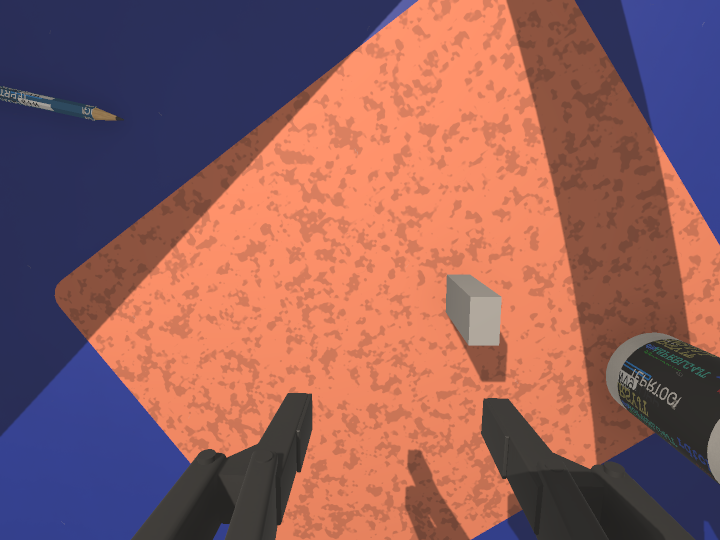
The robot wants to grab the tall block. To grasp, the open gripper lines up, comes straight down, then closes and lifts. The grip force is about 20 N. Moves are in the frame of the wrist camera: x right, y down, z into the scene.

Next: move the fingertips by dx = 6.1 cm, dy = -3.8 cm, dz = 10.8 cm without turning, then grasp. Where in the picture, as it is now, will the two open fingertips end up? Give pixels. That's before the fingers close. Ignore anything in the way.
(427, 291) and (525, 293)

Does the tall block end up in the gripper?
Yes

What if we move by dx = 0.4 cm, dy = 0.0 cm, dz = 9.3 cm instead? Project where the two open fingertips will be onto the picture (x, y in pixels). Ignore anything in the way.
(338, 356) and (441, 358)

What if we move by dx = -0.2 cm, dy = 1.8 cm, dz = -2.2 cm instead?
(298, 493) and (498, 500)
